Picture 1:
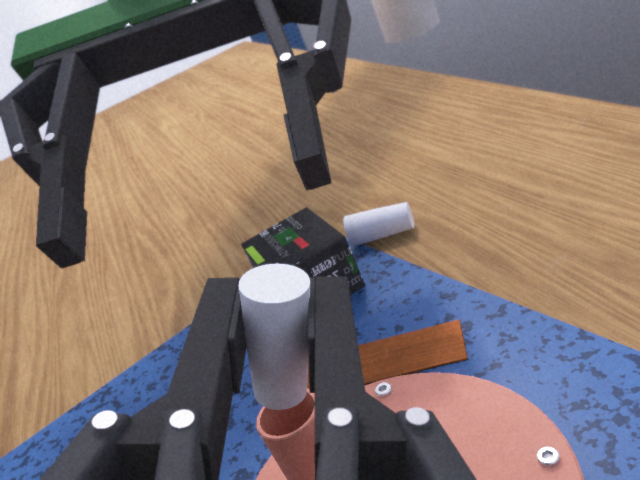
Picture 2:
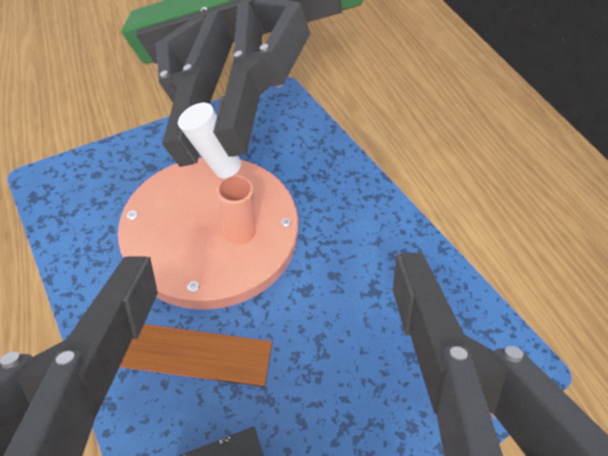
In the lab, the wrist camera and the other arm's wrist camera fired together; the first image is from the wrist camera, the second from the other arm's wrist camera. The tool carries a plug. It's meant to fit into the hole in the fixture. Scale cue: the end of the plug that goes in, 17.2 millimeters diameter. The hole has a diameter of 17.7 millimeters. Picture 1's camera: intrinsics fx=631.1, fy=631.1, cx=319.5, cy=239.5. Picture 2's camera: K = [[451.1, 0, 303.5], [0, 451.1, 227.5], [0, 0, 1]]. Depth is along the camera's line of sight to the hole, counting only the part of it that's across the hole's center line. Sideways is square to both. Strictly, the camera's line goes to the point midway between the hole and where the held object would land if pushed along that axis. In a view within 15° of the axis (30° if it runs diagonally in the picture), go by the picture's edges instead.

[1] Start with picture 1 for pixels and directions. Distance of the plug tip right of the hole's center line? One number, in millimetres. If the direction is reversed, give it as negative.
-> 1.4
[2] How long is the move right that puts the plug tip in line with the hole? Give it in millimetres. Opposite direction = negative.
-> -1.4
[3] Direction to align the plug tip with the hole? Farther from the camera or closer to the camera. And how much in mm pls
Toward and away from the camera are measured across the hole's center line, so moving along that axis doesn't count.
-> farther, 5.3 mm
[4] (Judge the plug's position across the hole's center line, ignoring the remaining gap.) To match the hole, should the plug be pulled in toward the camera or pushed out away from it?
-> Pushed out
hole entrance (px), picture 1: [286, 412]
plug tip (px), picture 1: [280, 390]
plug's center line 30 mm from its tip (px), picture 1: [275, 304]
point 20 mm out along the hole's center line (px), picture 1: [260, 364]
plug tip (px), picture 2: [228, 167]
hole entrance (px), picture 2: [234, 188]
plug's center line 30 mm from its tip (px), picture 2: [202, 126]
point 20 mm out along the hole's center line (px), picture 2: [232, 163]
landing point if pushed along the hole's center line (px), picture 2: [230, 182]
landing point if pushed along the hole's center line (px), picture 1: [296, 419]
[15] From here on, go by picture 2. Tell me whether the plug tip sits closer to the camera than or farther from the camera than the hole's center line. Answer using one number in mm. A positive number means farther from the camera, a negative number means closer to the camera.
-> 5.0
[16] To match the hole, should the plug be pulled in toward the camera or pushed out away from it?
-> Pulled in
